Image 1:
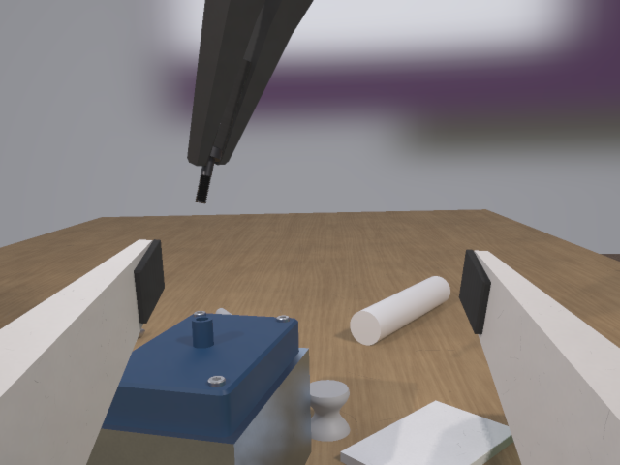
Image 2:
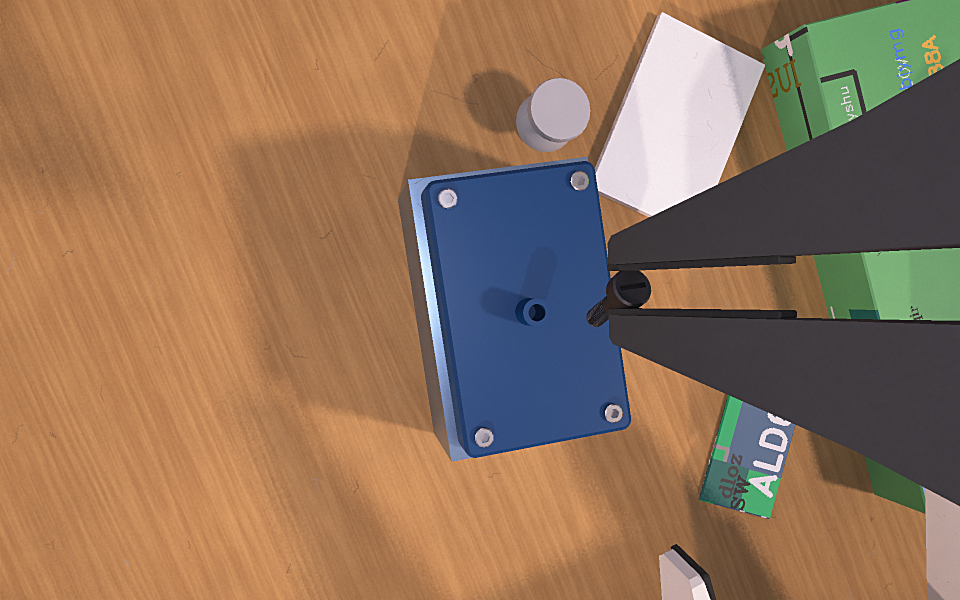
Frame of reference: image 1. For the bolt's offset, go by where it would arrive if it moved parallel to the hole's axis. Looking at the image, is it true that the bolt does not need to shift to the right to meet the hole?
Yes
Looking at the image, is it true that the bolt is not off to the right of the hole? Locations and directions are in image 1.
No
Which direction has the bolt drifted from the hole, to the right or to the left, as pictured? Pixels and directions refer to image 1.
It has drifted to the right.
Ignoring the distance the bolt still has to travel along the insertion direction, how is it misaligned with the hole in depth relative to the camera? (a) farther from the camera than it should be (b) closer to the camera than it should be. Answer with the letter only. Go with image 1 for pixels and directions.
b
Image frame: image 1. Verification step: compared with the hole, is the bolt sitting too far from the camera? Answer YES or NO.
NO
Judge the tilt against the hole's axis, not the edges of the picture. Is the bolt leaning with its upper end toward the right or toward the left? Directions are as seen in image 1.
Its upper end is leaning toward the right.
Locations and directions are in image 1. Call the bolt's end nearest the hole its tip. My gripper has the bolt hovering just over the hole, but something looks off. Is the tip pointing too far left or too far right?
Too far left.
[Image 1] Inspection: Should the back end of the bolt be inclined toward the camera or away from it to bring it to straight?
The back end should be inclined 14° toward the camera.
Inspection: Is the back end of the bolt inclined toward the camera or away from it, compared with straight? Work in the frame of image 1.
The back end is inclined 14° away from the camera.
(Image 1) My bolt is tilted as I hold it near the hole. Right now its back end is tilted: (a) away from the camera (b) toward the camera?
a
